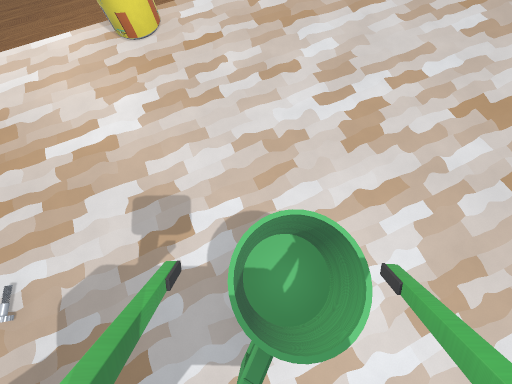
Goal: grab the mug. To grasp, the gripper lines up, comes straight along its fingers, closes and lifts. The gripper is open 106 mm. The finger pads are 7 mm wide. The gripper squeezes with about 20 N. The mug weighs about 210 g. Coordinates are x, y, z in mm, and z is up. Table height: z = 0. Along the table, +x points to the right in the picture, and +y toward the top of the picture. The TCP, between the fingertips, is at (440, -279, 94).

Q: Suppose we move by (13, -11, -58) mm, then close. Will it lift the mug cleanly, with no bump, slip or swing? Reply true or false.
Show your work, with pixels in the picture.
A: Open fingertips: (222, 283) and (362, 285)
Their height above the table: 36 mm
Way in: clear.
The fingers overlap it by 53 mm from their tips.
Width at the pads: 83 mm
Once gripped, the pads press on it head-on.
Weight: about 210 g
Center of mass: (286, 284)
The pads can hold that.
Answer: true

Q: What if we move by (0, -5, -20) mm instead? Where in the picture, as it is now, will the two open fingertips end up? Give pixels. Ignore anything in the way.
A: (191, 274) and (366, 277)

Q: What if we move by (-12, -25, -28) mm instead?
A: (172, 309) and (345, 313)
